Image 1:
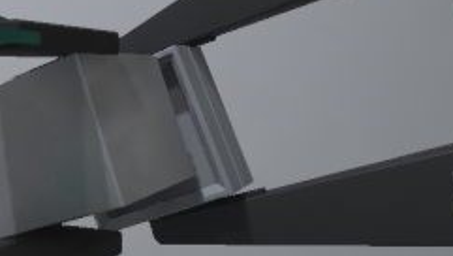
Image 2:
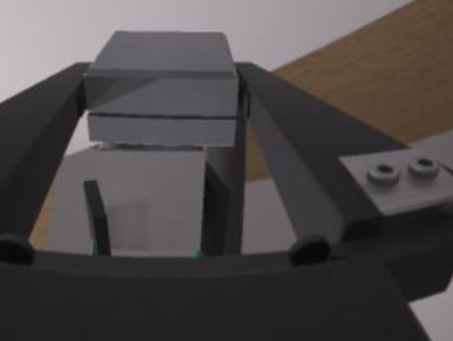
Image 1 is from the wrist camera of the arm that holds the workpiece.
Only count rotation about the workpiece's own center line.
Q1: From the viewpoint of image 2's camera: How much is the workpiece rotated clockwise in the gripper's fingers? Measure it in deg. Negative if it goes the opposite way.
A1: 18
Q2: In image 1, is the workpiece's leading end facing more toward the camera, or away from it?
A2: away
